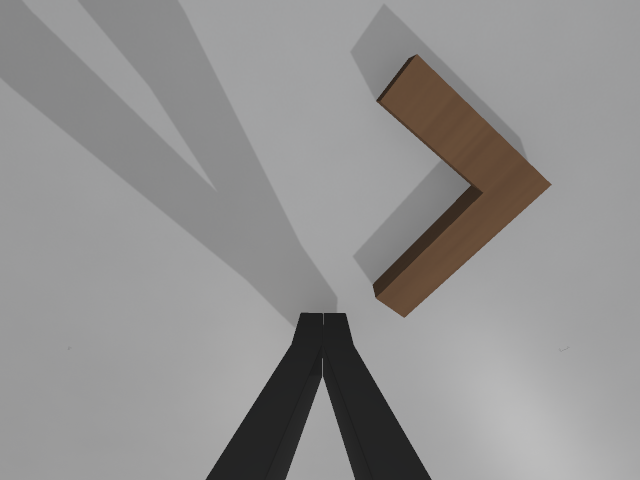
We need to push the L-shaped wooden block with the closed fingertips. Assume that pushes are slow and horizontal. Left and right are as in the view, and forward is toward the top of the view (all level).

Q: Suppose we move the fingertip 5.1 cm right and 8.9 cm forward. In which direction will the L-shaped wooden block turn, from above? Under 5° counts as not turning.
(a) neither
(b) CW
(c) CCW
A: b

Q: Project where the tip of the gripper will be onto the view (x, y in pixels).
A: (480, 116)

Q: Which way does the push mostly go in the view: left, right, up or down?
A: up

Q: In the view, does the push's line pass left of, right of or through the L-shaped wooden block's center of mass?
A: Left of it
